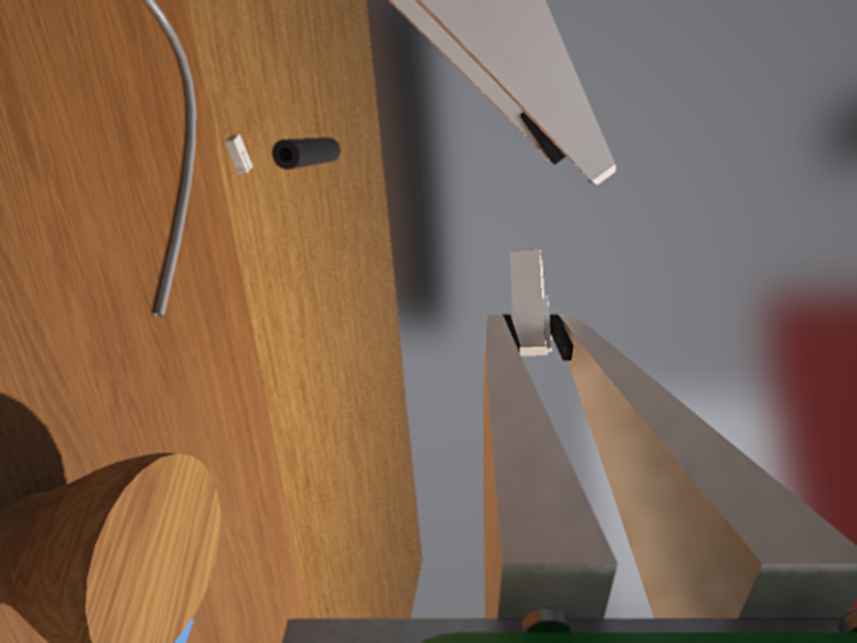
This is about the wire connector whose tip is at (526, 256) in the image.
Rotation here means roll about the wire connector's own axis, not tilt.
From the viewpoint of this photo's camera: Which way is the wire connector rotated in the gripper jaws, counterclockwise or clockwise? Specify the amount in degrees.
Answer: Counterclockwise, 15.0°
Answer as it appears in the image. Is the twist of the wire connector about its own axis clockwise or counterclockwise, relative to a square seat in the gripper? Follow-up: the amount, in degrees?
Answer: Counterclockwise, 15.0°
